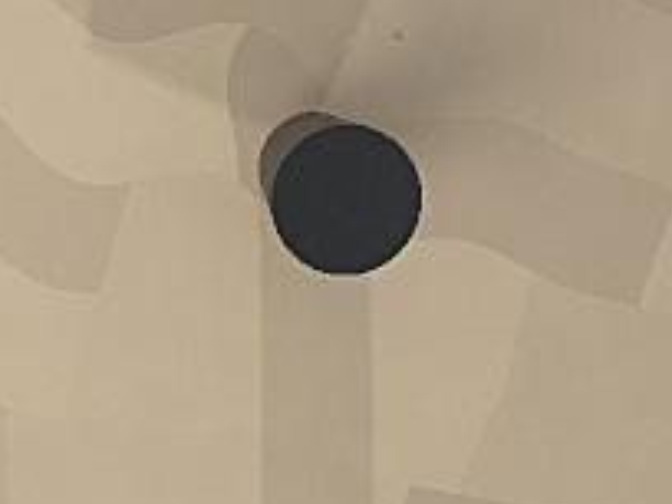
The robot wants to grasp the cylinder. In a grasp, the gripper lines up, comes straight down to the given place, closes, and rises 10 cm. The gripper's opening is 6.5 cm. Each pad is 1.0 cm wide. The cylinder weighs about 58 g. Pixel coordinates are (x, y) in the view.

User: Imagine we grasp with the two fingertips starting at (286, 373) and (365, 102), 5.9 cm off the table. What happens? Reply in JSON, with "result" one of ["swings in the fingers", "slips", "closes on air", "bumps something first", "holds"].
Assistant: {"result": "holds"}
